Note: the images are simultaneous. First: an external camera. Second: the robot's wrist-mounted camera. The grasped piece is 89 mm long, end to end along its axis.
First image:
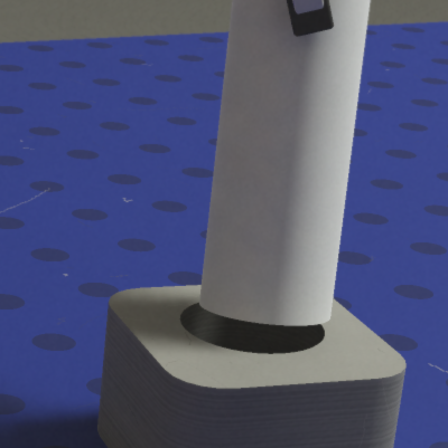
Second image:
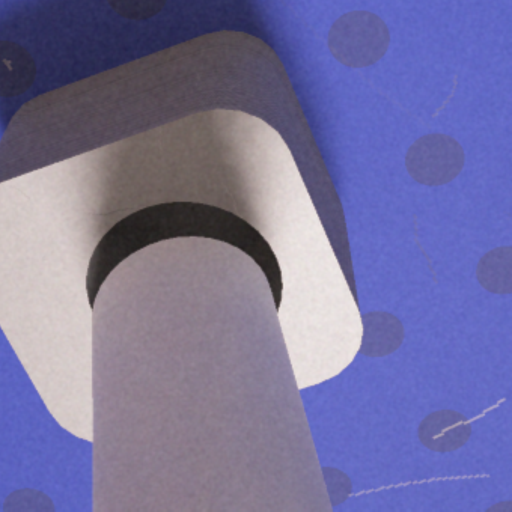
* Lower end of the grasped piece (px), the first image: [264, 310]
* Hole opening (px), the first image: [252, 324]
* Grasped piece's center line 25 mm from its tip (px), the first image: [276, 208]
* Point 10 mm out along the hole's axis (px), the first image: [256, 286]
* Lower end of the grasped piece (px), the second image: [183, 314]
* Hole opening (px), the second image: [184, 287]
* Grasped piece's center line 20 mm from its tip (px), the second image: [195, 399]
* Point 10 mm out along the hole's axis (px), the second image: [180, 325]
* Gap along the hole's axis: 4 mm
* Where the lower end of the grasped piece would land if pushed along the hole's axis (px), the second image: [185, 299]
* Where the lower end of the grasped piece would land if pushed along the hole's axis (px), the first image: [262, 325]
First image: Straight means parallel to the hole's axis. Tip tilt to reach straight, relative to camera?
9.4° away from the camera.
